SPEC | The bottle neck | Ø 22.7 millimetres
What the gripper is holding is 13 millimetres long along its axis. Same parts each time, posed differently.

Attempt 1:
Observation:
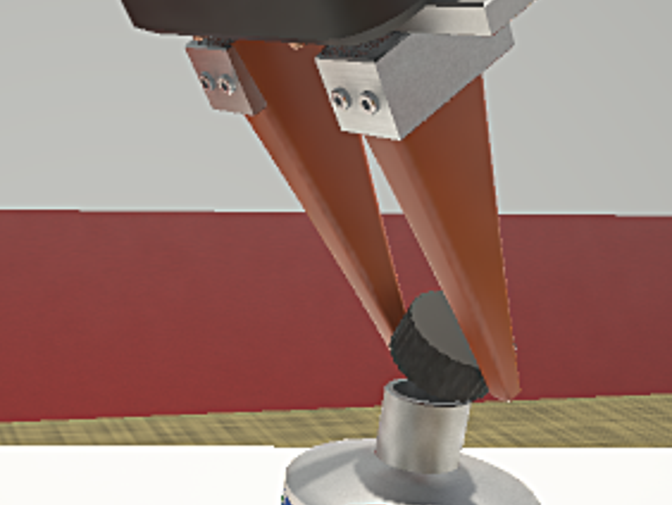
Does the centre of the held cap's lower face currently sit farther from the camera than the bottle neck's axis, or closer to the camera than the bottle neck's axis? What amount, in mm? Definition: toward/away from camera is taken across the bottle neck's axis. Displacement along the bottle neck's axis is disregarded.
Farther, 2 mm

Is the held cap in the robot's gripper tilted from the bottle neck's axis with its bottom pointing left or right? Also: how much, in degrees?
Left, 19.0°

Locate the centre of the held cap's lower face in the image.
(440, 362)

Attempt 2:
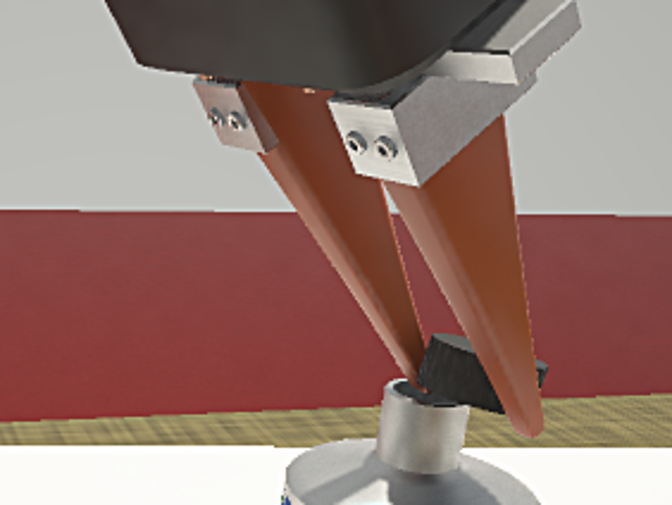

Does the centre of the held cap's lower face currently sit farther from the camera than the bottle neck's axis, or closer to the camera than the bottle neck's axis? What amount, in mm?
Closer, 10 mm

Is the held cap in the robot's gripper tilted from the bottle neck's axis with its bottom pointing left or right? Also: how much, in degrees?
Left, 8.0°

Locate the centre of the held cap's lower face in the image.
(472, 397)

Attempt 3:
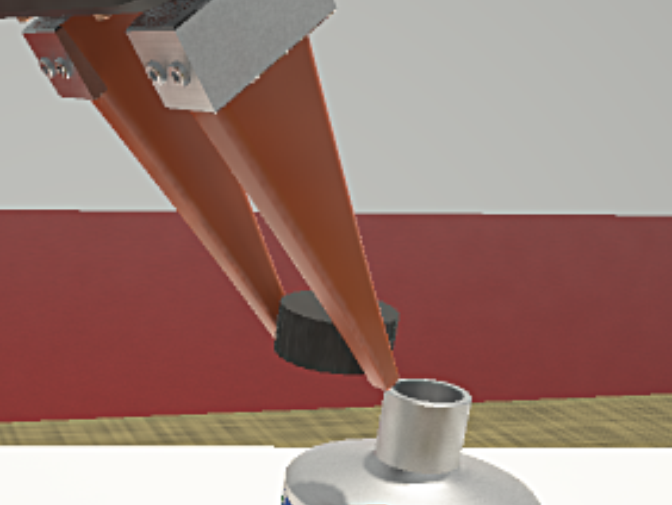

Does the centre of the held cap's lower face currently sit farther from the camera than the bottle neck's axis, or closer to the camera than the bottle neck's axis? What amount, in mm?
Closer, 20 mm

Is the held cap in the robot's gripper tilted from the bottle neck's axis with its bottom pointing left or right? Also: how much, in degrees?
Left, 1.5°

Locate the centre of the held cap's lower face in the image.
(331, 354)
